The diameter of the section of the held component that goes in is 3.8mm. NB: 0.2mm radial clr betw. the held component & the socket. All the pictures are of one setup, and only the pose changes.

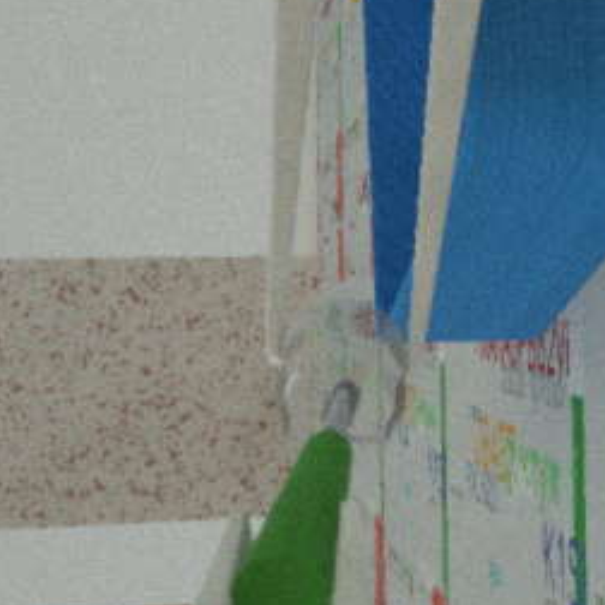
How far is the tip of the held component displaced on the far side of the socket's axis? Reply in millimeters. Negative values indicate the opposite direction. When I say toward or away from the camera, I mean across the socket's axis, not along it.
-5.4
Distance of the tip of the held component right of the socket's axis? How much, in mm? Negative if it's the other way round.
0.7
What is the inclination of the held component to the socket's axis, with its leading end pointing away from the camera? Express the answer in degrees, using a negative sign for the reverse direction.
4.4
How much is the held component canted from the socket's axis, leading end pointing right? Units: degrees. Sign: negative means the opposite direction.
3.8

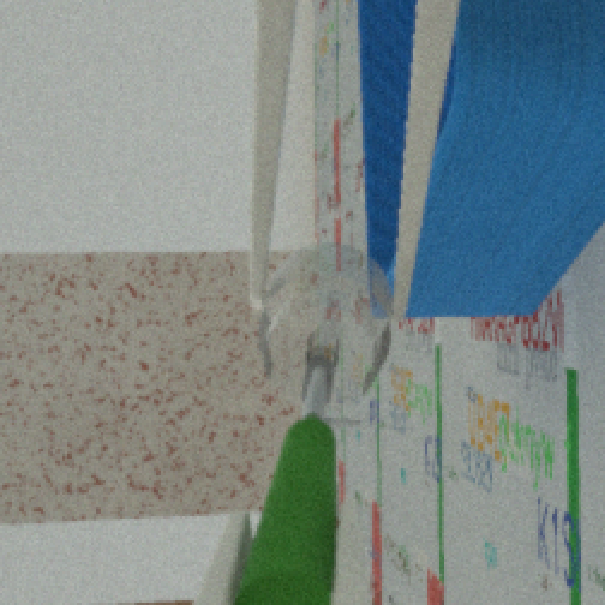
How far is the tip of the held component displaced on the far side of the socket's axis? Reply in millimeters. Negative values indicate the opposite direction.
0.0
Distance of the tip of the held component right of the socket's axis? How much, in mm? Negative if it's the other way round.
0.0
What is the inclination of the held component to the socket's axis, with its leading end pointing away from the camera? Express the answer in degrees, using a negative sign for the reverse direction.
0.0
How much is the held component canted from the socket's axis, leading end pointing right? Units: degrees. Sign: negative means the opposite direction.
0.0

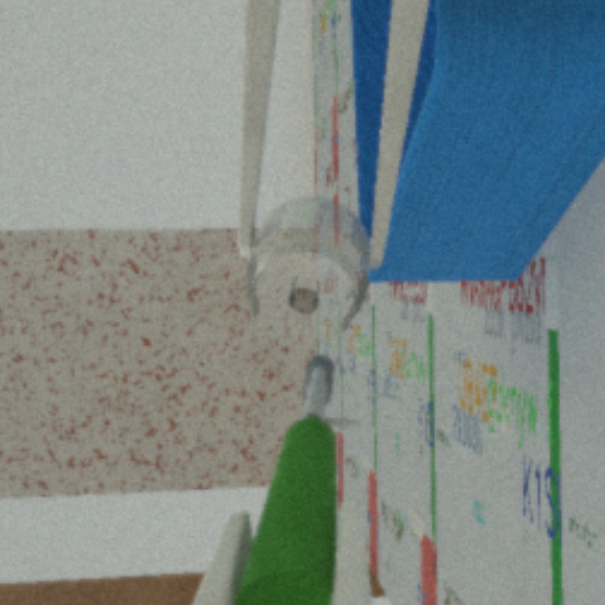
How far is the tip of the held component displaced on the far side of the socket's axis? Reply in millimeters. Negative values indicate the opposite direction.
-0.8
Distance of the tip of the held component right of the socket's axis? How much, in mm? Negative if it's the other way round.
3.7
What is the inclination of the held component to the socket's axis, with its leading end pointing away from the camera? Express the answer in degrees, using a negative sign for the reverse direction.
0.7
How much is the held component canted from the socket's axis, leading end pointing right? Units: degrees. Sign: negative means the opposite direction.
0.0
